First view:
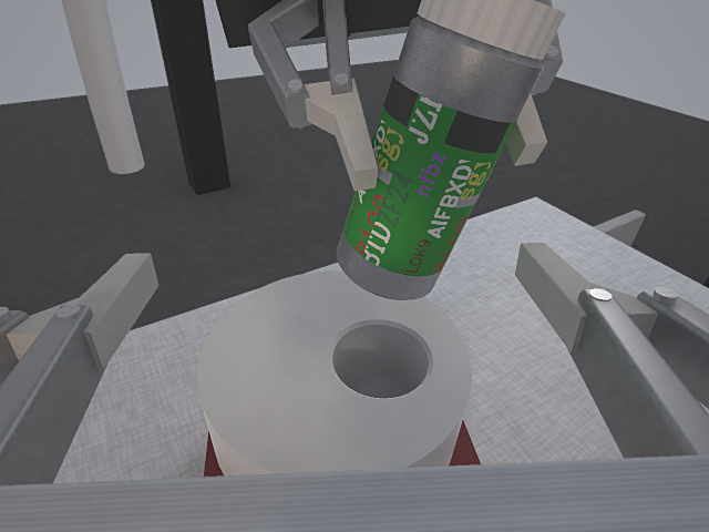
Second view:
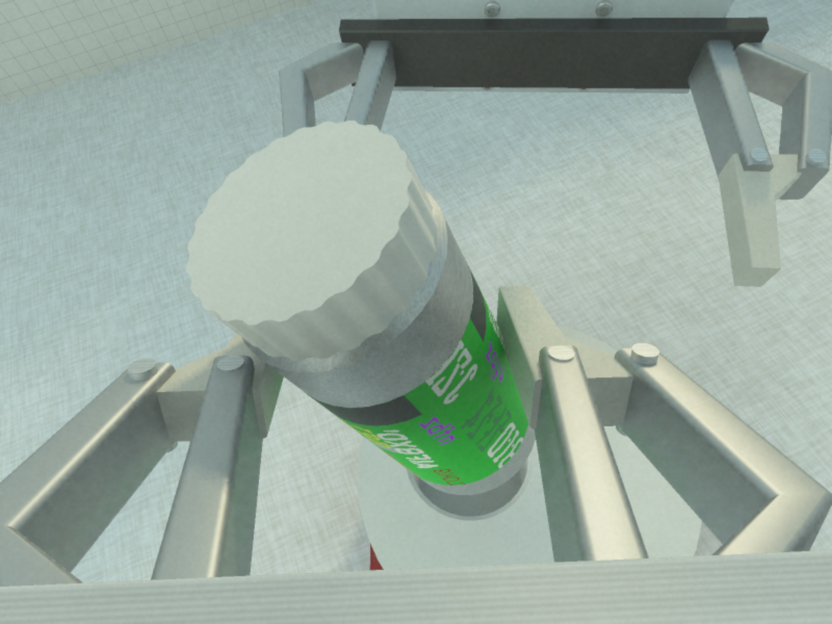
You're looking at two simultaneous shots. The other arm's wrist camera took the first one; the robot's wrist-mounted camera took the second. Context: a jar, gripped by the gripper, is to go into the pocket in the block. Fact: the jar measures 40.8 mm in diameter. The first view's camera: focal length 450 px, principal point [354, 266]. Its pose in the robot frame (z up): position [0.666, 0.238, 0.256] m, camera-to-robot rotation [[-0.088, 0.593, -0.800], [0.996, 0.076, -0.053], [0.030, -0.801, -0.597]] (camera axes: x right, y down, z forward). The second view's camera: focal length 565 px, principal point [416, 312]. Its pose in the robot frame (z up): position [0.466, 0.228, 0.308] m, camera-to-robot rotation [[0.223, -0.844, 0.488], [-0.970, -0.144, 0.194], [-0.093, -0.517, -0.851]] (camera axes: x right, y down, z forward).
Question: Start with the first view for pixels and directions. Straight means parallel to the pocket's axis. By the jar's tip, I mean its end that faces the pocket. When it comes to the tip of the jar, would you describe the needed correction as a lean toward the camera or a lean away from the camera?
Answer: Away

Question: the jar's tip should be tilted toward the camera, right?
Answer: no

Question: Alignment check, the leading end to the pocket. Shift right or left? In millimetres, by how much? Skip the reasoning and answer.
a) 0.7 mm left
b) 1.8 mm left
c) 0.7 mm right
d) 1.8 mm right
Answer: d

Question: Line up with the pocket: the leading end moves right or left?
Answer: right

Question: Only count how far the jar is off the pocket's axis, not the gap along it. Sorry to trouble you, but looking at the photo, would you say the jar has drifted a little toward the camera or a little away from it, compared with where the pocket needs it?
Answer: away

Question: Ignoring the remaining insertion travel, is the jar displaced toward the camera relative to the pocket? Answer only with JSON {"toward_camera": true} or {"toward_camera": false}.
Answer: {"toward_camera": false}

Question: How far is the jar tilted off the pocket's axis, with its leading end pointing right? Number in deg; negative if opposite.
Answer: -14.5

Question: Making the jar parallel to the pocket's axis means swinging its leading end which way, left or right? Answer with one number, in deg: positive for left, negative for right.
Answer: -14.5

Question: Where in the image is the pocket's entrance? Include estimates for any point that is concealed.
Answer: [380, 355]

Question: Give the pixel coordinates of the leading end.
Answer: [384, 269]

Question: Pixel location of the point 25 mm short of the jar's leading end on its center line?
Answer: [406, 216]

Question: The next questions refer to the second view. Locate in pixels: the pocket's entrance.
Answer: [468, 453]

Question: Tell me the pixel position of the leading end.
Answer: [468, 425]

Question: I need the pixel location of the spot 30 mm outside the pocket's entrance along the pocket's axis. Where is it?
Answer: [467, 425]

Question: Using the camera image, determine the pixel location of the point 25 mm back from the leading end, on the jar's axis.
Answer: [442, 393]

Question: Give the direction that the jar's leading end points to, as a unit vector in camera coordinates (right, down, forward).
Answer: [0.35, 0.49, 0.80]

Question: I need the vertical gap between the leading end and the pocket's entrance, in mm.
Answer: 44.5

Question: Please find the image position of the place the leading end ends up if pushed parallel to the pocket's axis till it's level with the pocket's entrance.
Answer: [470, 468]

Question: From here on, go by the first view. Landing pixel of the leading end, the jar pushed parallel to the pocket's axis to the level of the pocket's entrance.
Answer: [377, 347]

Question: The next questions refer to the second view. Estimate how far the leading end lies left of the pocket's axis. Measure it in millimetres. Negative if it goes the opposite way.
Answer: -0.5
